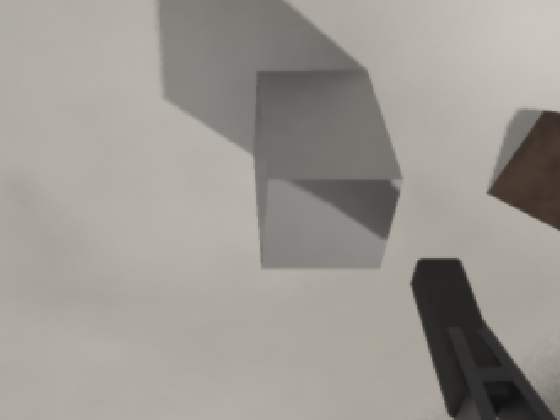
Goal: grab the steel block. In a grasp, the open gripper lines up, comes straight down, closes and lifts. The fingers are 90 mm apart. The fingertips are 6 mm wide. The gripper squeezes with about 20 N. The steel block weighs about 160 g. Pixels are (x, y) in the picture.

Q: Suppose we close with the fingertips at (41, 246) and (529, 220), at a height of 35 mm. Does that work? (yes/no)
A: no
